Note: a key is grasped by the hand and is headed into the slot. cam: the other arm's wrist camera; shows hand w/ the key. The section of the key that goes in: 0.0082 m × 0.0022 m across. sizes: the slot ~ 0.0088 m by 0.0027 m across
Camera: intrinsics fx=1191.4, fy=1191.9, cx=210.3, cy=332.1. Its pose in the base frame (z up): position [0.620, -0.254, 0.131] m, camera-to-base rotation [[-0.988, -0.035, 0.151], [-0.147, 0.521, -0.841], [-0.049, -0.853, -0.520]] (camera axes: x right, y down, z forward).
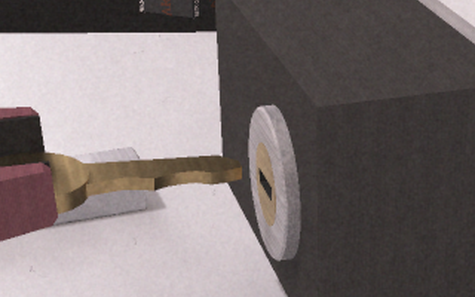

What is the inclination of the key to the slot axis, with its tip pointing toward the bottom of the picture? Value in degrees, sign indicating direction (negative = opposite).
3

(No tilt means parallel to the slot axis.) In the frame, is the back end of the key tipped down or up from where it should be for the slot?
up

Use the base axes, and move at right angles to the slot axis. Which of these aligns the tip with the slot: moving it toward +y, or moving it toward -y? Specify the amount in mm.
0.2 mm -y

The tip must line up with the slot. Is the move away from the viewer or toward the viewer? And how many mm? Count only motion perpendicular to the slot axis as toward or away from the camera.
1.6 mm away

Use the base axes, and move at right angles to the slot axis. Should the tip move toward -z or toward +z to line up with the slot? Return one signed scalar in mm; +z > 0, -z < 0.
-3.4

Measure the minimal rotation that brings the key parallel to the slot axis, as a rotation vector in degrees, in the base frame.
[-1, 3, 0]

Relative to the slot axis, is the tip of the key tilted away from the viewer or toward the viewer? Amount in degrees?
2° away

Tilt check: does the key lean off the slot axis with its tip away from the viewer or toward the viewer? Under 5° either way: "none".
none

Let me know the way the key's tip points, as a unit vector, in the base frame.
[-0.94, -0.34, -0.06]

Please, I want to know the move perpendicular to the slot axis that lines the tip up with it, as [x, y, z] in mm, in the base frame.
[0.1, -0.2, -3.4]
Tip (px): [240, 169]
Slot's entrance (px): [265, 184]
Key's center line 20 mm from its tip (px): [121, 177]
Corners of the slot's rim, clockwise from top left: [259, 167], [271, 187], [272, 202], [259, 181]
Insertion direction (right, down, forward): [0.98, -0.14, 0.14]
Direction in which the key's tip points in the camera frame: [0.98, -0.09, 0.18]
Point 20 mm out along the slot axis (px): [148, 199]
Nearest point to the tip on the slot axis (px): [240, 187]
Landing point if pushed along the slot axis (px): [265, 166]
